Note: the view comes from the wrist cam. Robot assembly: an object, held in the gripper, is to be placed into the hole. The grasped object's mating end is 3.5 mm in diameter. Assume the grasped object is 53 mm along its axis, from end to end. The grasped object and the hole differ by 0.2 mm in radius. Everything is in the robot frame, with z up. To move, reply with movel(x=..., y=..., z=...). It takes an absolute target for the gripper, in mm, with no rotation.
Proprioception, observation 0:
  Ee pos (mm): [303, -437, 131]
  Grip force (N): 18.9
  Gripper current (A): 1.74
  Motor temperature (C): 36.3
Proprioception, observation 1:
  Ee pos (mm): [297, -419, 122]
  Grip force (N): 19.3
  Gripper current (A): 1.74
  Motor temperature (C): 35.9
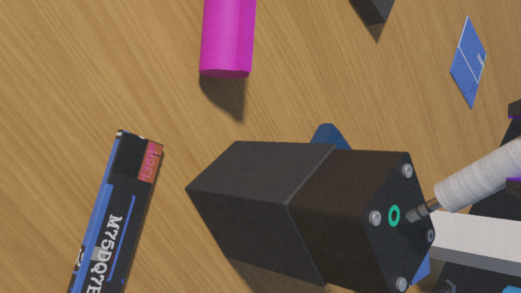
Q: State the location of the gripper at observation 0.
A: [303, -437, 131]

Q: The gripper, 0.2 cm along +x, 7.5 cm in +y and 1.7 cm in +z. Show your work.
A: Now at [297, -419, 122]
Move by [2, 75, 17]
x: 297 + 2 = 299
y: -419 + 75 = -344
z: 122 + 17 = 139
Answer: movel(x=299, y=-344, z=139)

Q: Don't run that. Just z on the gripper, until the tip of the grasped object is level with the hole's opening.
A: movel(x=297, y=-419, z=117)
